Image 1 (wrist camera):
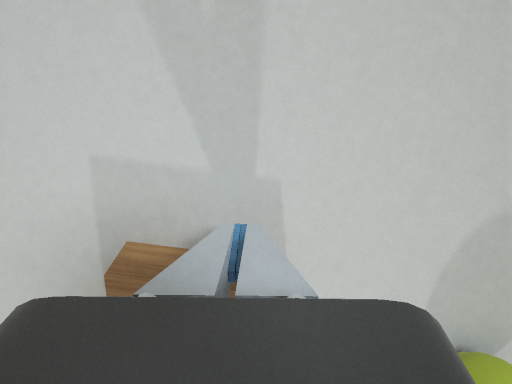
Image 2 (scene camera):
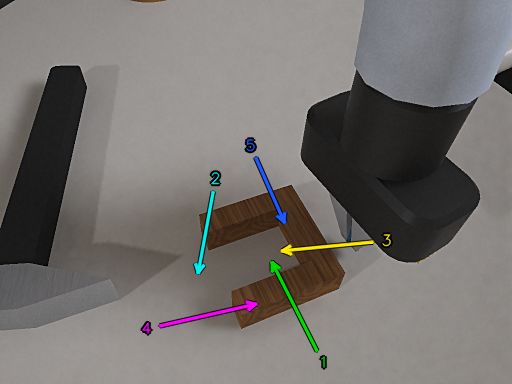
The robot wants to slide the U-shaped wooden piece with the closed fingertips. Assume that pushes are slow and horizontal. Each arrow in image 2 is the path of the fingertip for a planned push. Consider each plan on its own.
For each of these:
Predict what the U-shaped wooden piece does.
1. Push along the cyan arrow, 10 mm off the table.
It slides, and turns counterclockwise by about 40° (seen from above).
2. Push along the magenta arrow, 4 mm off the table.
It slides, and turns counterclockwise by about 15° (seen from above).
